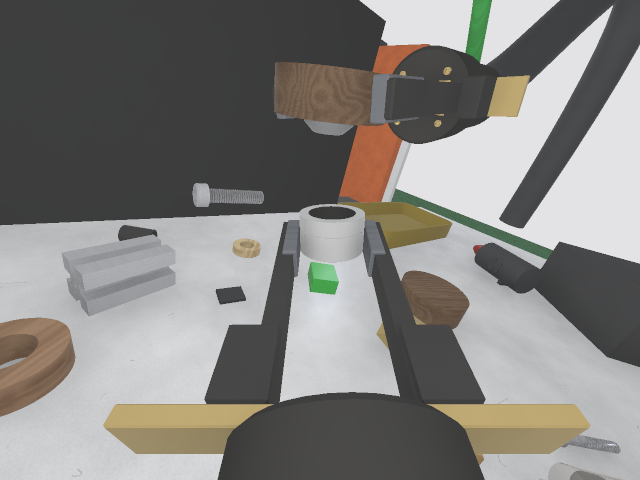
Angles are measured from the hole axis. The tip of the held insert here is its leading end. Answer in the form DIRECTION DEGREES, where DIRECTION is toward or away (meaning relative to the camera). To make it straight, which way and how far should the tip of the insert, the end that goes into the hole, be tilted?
toward 8
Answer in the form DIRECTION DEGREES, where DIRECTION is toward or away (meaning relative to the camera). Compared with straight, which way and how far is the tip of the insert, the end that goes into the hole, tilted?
away 8
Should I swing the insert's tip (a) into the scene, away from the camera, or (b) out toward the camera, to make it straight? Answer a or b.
b
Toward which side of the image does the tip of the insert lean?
Left
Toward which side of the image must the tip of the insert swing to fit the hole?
Right
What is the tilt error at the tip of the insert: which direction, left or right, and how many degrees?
Left, 6°
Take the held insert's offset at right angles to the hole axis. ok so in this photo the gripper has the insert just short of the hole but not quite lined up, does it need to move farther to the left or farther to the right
farther to the right
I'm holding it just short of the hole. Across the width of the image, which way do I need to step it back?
To the right.
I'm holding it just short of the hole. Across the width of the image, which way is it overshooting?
To the left.
